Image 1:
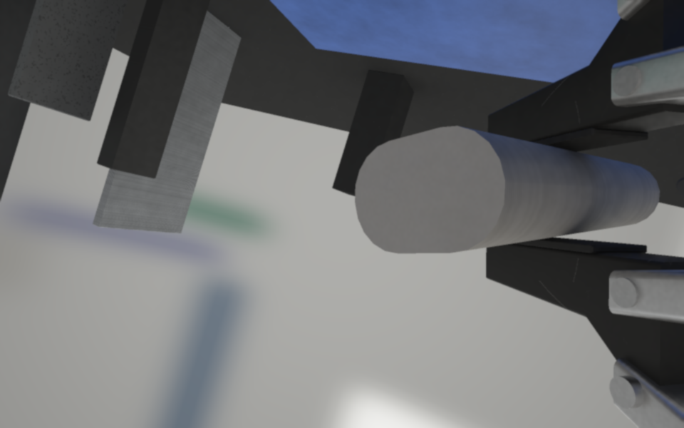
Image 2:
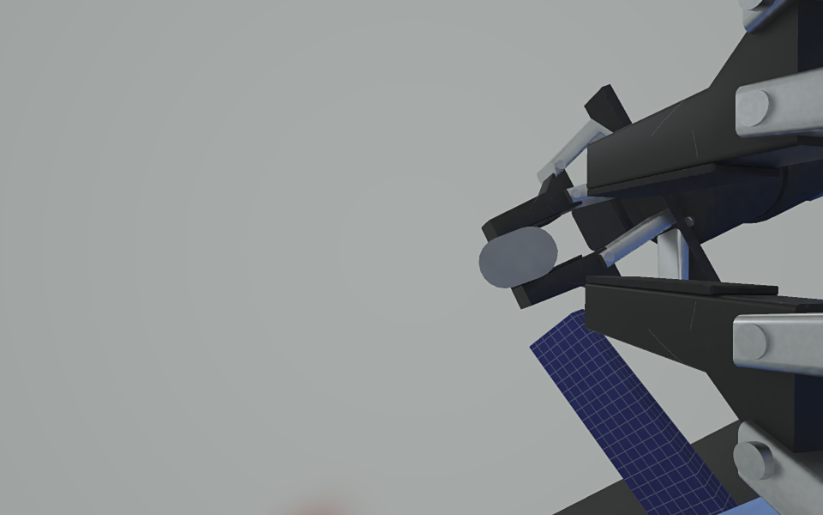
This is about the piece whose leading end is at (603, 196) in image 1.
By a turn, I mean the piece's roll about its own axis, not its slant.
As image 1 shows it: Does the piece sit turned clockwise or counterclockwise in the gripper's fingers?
Counterclockwise

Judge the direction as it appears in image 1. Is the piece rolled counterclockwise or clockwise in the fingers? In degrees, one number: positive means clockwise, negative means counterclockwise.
-5.3

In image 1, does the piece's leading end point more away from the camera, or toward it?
Away

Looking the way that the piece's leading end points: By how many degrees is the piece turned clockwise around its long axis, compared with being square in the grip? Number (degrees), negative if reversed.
-5.3

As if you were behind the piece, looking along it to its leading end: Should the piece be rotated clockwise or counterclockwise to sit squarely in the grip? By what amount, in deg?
Clockwise, 5.3 degrees
